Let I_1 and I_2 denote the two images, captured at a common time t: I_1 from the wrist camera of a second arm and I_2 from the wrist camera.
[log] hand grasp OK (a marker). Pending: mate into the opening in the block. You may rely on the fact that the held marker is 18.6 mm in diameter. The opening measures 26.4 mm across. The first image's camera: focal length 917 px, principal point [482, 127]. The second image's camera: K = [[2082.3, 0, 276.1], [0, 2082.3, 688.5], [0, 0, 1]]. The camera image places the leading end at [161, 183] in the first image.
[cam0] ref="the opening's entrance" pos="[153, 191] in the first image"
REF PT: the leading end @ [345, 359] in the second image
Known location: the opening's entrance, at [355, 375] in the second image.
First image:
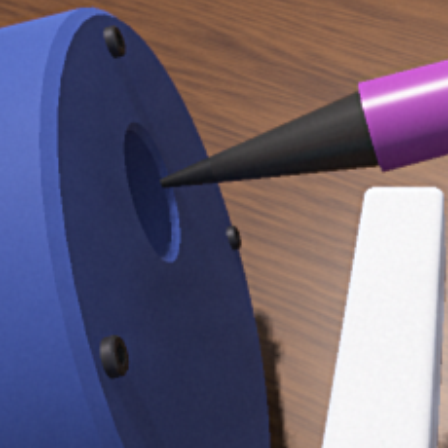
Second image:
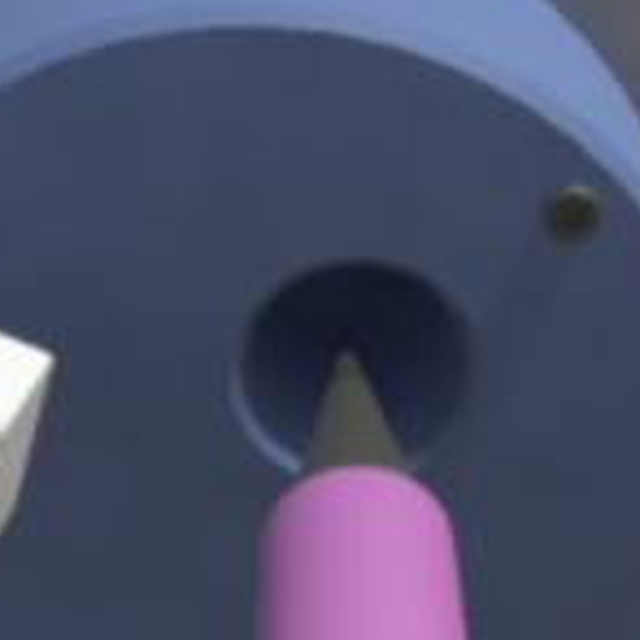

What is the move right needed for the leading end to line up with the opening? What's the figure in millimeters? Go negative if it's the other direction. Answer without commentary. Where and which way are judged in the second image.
+1.0

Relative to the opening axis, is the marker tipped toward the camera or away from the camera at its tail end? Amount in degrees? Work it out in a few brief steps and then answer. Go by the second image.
If it were straight, the marker would be seen about 26° from end-on
It's seen about 26° from end-on
Its tail end leans 26 - 26 = 0°
Answer: 0°

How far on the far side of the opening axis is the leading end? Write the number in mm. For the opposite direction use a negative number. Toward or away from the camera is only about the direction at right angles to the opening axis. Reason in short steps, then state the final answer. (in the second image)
The second image: leading end at [345, 359], opening at [355, 375]
The first image: leading end at [161, 183], opening at [153, 191]
Let g be the gap along the axis, d the offset away from the second image's camera, and s the offset to the right in the second image
s ≈ -1.0 mm
In the second image it looks -1.9 mm out along the axis: 0.44 g + 0.9 d = -1.9
In the first image it looks 1.9 mm out along the axis: 0.96 g + 0.23 d + 0.15 s = 1.9
Solving: g = 3.0 mm, d = -3.6 mm
Answer: -3.6
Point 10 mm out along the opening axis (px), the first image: [202, 178]
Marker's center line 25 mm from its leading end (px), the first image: [286, 150]
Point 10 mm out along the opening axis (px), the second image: [358, 415]
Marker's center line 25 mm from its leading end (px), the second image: [351, 465]
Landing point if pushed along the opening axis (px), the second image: [344, 347]
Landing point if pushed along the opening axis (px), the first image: [146, 187]

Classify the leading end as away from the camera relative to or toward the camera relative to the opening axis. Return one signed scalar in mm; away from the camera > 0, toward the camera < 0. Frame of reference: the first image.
-3.6

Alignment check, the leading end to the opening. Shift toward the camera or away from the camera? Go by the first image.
Away
